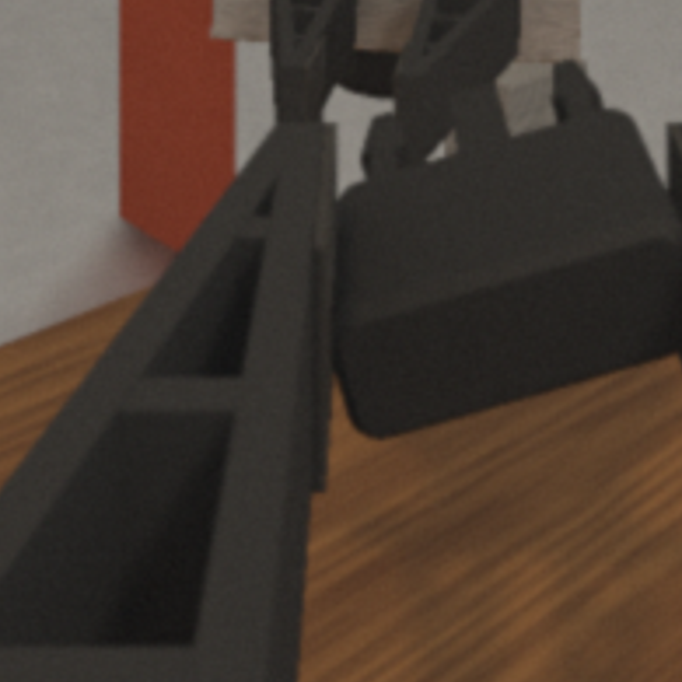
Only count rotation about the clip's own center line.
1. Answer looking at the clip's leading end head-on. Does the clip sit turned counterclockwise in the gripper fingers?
No
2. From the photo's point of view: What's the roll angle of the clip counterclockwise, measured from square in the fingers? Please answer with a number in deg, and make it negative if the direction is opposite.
16
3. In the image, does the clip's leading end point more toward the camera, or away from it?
Away
